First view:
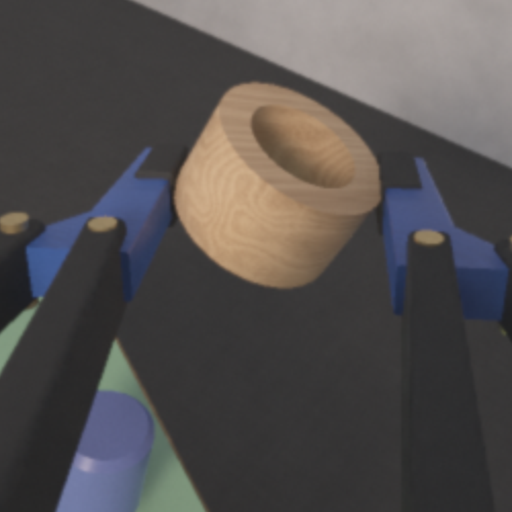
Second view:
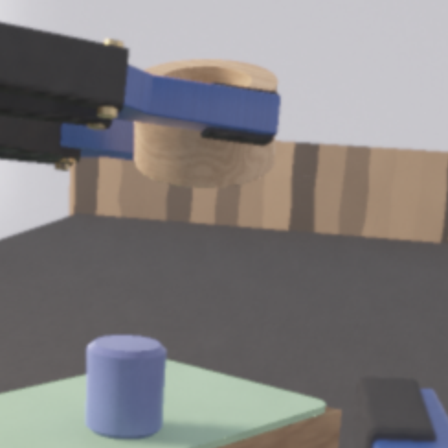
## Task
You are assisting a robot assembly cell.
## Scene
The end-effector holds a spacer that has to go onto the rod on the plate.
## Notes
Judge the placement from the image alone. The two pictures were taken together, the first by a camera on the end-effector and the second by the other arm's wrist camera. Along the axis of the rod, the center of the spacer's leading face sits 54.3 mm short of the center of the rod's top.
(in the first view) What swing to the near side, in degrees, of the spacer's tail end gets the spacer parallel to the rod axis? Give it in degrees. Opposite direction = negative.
-8
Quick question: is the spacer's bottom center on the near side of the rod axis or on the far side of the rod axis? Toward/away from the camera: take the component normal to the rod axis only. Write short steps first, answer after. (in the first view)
The first view: bottom at (253, 217), rod at (106, 423)
The second view: bottom at (204, 161), rod at (127, 343)
Let g be the gap along the axis, d the offset away from the first view's camera, and s the offset to the right in the first view
s ≈ 21.9 mm
In the first view it looks 43.6 mm out along the axis: 0.64 g + 0.77 d - 0.07 s = 43.6
In the second view it looks 48.8 mm out along the axis: 0.97 g + 0.05 d - 0.22 s = 48.8
Solving: g = 54.6 mm, d = 13.2 mm
Answer: far side
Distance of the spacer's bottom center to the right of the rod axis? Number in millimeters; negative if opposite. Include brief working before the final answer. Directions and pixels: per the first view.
Bottom at (253, 217), rod at (106, 423)
Gap along the axis ≈ 54.3 mm
Pushed straight on, it lands at (206, 395)
Its miss has a component of 91.9 px right
Scale that way ≈ 4.2 px/mm
Offset = 91.9 / 4.2 = 21.9 mm
Answer: 21.9
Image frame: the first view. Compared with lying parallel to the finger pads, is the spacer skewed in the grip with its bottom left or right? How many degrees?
left, 29°
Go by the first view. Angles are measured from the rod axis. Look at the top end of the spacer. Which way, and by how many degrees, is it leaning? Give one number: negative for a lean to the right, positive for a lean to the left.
-15°
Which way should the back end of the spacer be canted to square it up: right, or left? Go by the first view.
It should be canted left.
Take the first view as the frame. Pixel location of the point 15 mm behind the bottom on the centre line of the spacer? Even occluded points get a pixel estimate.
(287, 169)
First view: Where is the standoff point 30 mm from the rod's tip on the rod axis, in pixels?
(123, 326)
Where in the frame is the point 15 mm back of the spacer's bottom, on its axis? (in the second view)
(205, 106)
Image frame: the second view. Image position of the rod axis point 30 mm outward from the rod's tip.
(131, 240)
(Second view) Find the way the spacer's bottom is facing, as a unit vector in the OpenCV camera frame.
[0.02, 0.86, 0.51]
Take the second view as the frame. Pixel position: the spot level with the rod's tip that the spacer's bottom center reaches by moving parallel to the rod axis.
(193, 360)
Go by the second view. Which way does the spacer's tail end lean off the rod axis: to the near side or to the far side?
near side
